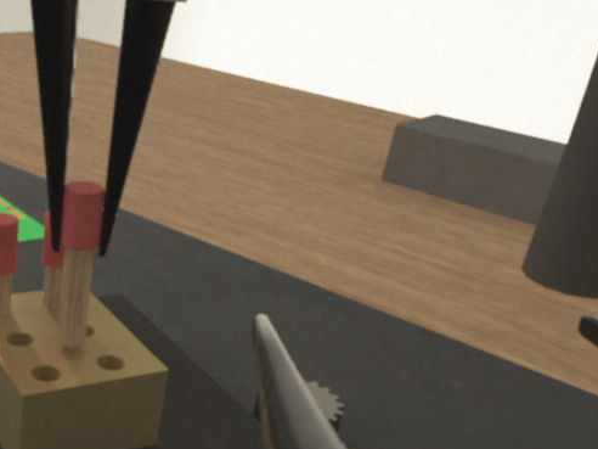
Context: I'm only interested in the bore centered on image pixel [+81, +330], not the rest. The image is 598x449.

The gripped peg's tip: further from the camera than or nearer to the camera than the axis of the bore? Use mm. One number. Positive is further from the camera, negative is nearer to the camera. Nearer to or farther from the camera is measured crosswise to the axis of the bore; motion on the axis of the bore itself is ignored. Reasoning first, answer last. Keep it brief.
Bottom at (71, 342), bore at (81, 330)
Gap along the axis ≈ 0.9 mm
Pushed straight in, it lands at (71, 345)
Its miss has a component of 15.6 px nearer to the camera
Scale that way ≈ 1.29 px/mm
Offset = 15.6 / 1.29 = 12.1 mm
So: -12.1
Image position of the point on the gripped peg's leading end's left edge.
(62, 342)
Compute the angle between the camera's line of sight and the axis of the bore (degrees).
62
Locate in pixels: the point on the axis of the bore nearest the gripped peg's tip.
(81, 328)
